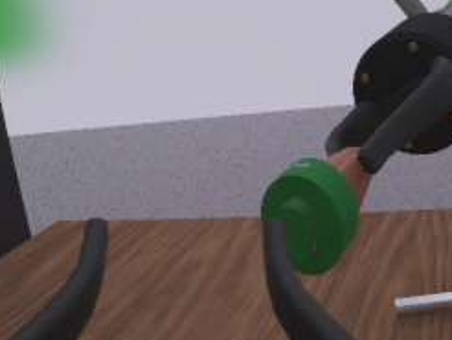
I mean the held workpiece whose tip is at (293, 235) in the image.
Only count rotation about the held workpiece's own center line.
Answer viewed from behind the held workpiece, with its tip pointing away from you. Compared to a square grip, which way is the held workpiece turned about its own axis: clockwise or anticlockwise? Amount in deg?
27° anticlockwise

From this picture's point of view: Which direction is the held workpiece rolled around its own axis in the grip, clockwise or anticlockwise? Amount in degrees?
27° clockwise

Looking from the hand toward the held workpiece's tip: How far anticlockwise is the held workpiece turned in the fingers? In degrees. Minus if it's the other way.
27
